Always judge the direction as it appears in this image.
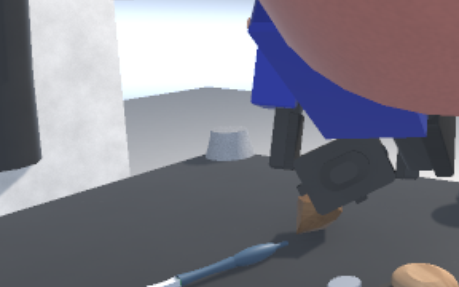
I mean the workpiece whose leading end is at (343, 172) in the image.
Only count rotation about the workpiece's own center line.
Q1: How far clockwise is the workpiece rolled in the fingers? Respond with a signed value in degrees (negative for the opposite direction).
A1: -31
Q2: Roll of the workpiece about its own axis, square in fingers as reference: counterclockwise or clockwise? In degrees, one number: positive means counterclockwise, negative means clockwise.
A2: 31
